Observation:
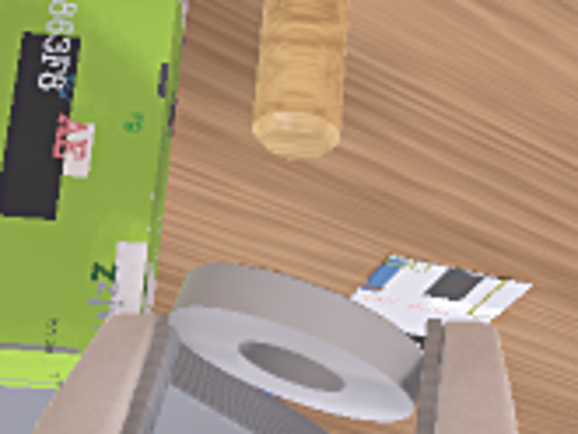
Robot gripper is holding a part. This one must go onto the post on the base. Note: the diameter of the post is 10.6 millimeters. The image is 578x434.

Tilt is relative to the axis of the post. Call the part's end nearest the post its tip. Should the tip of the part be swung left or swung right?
It should be swung left.
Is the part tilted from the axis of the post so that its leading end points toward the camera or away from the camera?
Toward
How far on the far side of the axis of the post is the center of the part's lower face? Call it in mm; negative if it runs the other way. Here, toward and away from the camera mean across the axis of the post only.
-1
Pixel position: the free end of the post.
(295, 145)
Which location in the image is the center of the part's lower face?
(308, 324)
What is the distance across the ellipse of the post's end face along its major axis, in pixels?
62 px
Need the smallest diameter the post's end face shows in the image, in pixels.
29 px
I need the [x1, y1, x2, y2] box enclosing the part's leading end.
[187, 261, 429, 379]
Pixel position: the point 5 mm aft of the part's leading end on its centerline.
(293, 362)
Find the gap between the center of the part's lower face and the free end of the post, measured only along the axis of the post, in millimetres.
23 mm
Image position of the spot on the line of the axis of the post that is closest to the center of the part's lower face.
(280, 324)
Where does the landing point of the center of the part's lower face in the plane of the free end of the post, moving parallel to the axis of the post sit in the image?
(322, 144)
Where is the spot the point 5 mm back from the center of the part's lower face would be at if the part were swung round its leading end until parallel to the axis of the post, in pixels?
(305, 364)
